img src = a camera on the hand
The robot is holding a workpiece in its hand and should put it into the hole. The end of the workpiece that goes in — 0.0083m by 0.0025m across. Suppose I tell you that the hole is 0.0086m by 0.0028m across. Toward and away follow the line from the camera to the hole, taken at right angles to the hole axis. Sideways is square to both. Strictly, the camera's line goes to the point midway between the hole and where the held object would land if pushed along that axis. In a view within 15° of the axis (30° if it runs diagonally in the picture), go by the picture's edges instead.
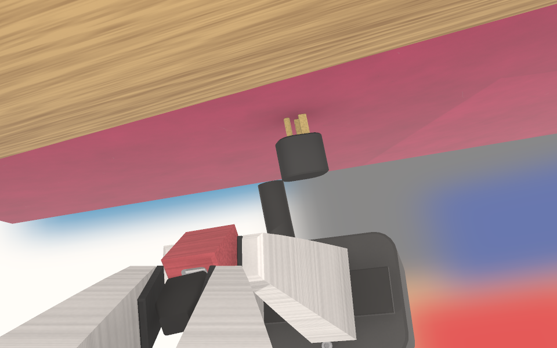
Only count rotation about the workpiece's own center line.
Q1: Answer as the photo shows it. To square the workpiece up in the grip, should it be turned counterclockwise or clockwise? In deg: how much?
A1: 14° clockwise

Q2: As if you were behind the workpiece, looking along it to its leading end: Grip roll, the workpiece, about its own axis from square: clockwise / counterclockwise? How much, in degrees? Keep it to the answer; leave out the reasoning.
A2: 14° counterclockwise

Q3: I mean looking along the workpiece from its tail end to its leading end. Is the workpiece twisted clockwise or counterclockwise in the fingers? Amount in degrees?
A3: 14° counterclockwise

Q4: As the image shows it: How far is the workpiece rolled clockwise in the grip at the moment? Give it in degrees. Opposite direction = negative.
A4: -14
